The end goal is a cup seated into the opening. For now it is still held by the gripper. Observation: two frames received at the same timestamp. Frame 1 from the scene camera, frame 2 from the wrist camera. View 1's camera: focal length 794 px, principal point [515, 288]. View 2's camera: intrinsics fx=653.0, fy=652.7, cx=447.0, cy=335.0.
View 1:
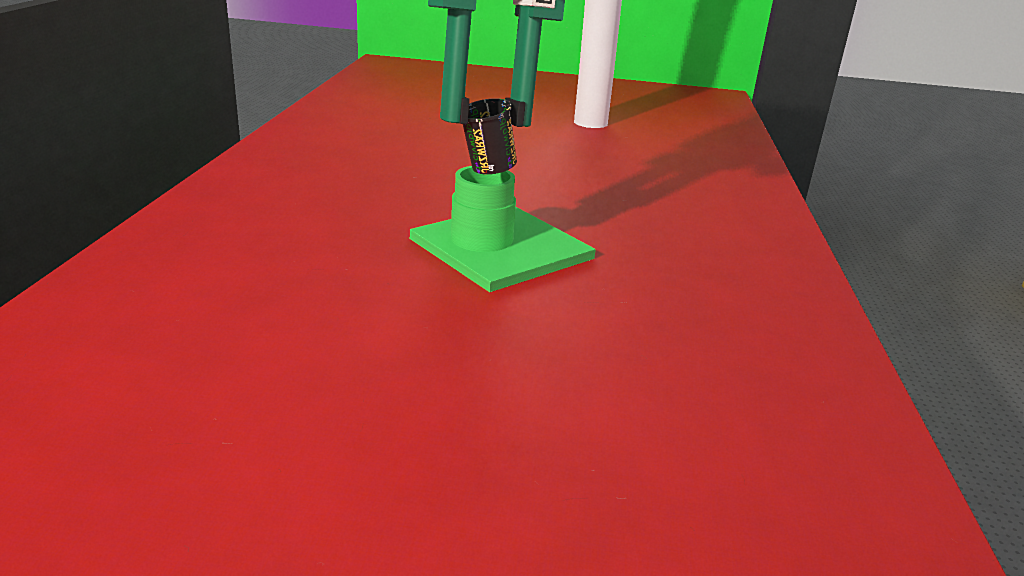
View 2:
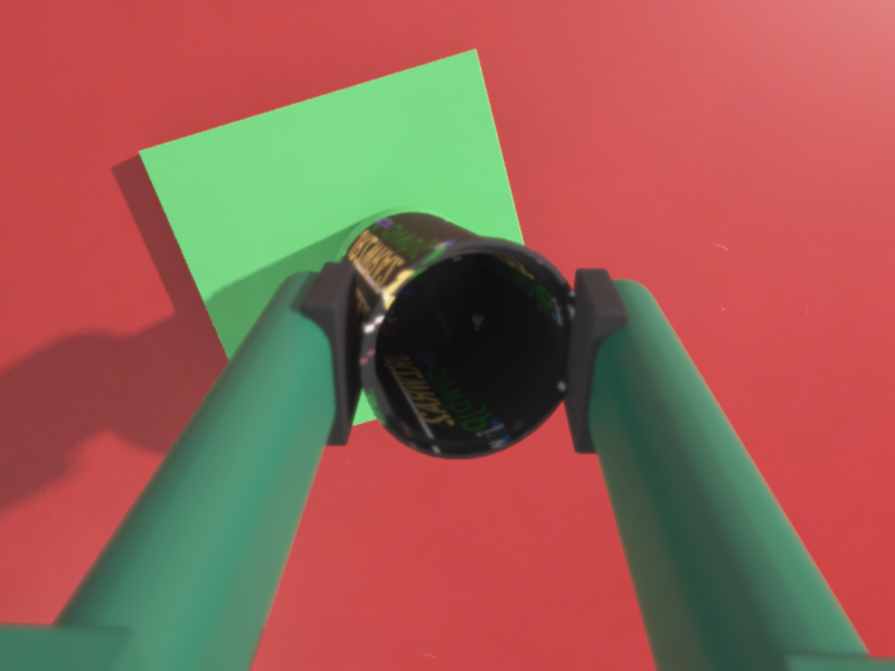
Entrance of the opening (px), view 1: [485, 175]
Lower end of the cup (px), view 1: [494, 164]
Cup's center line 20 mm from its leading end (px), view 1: [490, 139]
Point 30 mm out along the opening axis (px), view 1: [487, 137]
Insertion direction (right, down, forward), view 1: [-0.07, 0.88, 0.47]
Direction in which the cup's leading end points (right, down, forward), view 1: [0.15, 0.83, 0.54]
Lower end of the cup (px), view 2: [411, 287]
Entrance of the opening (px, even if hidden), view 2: [411, 335]
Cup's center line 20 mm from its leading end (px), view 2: [436, 313]
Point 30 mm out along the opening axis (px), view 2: [413, 383]
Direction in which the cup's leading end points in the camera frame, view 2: [-0.30, -0.32, 0.90]
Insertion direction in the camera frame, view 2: [-0.07, -0.33, 0.94]
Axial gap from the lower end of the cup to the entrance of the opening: 1.47 cm
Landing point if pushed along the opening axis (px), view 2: [410, 271]
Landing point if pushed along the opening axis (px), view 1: [493, 183]

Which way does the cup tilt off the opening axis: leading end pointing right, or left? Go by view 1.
Right

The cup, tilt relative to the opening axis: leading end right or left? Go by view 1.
Right

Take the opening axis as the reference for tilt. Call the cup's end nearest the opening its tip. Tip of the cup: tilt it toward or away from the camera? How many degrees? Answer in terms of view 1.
Toward, 5.1°

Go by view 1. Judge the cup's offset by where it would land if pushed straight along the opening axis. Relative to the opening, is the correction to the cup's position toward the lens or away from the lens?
Away from the lens

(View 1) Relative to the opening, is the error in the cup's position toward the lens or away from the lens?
Toward the lens
